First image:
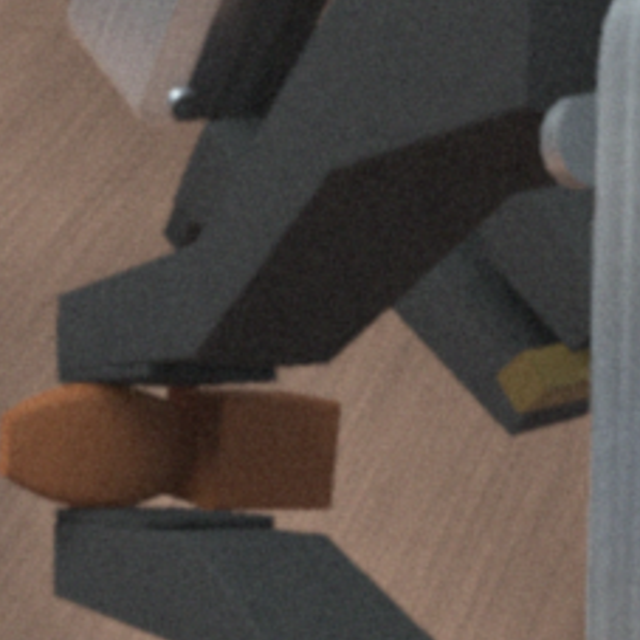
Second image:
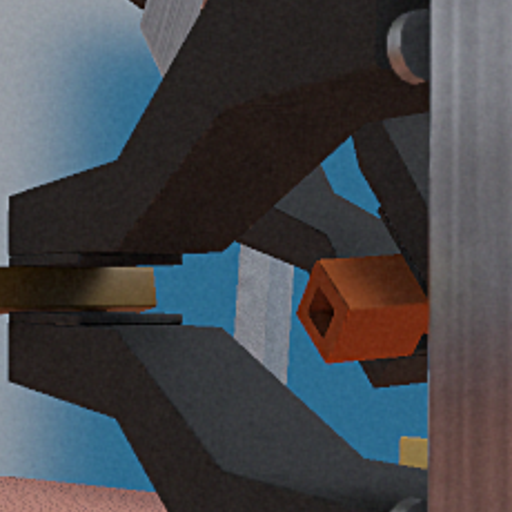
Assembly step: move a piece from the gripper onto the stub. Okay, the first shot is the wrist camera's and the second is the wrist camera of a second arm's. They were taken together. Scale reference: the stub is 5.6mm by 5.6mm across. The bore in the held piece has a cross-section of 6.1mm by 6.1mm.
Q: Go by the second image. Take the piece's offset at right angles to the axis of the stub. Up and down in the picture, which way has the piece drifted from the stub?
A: Down

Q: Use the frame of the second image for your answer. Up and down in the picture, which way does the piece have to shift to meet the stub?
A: Up

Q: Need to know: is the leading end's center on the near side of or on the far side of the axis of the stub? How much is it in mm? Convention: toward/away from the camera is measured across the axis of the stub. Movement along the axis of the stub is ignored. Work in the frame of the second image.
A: 0 mm

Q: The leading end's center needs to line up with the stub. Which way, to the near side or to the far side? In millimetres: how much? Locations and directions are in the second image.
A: 0 mm

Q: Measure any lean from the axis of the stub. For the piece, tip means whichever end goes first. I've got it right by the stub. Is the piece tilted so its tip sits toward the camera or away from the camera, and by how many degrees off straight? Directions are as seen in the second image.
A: Tip away from the camera, 11°

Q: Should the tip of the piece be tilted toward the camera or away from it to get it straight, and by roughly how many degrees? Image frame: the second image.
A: Toward the camera, 11°

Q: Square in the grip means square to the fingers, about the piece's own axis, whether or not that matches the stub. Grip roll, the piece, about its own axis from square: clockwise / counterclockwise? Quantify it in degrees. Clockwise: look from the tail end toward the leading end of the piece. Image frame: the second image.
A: 7° clockwise

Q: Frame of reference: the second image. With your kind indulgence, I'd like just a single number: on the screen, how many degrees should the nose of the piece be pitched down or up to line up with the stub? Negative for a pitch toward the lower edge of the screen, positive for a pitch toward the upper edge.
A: +4°
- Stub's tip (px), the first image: (521, 382)
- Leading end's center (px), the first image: (306, 449)
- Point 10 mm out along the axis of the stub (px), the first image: (460, 396)
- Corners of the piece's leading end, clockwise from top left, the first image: (280, 390), (343, 401), (333, 511), (271, 493)
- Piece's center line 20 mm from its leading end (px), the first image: (146, 446)
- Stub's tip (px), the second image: (144, 290)
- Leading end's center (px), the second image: (320, 312)
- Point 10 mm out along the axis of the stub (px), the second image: (204, 290)
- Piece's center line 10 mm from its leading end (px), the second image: (378, 306)
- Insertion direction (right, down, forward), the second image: [-0.90, 0.00, -0.43]
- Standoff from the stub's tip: 32 mm
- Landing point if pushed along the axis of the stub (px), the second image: (143, 314)
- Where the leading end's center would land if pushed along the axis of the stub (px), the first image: (508, 402)

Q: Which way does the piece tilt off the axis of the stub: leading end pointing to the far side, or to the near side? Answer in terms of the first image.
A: Near side

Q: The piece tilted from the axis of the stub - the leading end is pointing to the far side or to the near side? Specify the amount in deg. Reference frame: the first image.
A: 2° to the near side
